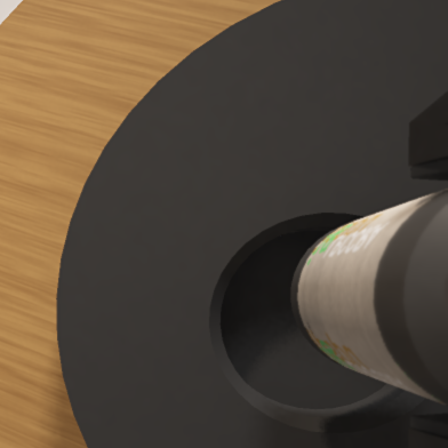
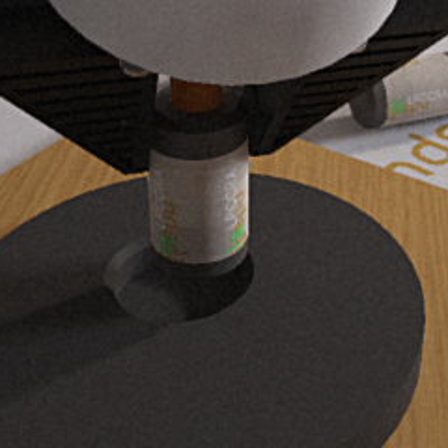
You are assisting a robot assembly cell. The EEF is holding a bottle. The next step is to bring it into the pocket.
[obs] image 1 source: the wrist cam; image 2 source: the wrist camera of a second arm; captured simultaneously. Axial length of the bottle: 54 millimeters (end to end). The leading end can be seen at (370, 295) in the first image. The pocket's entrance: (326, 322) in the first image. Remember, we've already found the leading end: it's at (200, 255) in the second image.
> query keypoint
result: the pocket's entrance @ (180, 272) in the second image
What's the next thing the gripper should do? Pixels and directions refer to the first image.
Move the bottle 4.9 mm down in the image. Then slide it straight in.
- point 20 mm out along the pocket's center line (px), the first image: (375, 332)
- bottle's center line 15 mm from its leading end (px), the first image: (417, 296)
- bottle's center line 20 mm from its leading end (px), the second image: (198, 185)
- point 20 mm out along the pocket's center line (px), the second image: (176, 204)
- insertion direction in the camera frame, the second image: [-0.07, 0.88, 0.46]
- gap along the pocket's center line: 7.1 mm
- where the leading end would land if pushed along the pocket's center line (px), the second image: (201, 278)
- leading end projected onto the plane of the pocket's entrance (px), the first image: (353, 295)

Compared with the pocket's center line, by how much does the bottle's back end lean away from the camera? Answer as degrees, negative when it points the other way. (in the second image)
0
